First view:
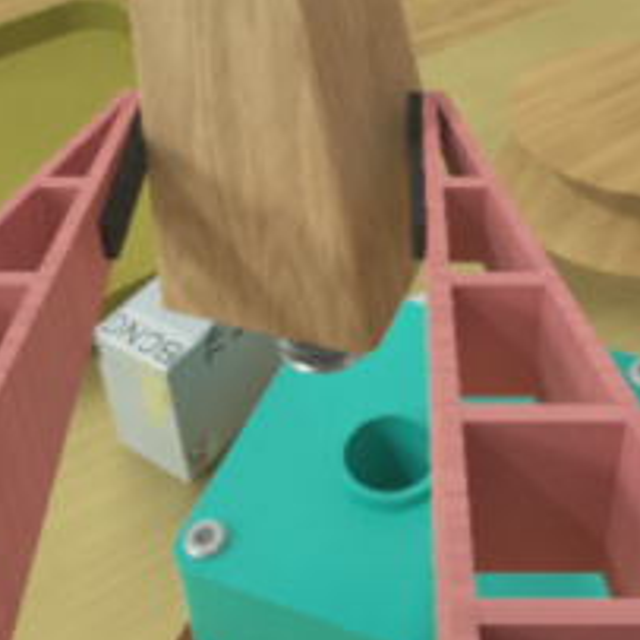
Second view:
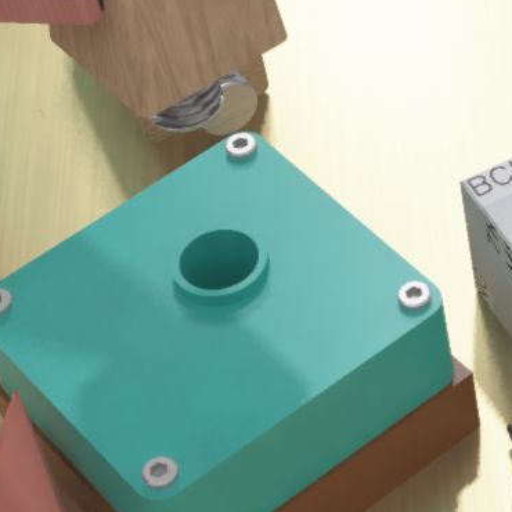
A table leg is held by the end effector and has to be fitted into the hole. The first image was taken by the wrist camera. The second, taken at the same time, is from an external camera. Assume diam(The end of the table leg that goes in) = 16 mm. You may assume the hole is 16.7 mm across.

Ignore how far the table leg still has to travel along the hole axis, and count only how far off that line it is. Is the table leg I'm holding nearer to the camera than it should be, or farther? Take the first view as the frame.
It's nearer than it should be.
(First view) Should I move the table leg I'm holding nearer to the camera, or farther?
I should move it farther.
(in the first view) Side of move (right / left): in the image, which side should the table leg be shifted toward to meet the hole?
Right
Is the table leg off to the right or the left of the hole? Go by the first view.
It's off to the left.
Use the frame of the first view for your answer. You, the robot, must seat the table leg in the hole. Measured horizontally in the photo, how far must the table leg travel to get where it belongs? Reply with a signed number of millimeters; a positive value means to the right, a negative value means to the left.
+9 mm
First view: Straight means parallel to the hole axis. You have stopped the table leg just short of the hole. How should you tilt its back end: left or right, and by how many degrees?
Right, 3°
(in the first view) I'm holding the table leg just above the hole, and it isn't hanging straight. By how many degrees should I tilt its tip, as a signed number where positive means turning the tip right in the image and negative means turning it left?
-3°
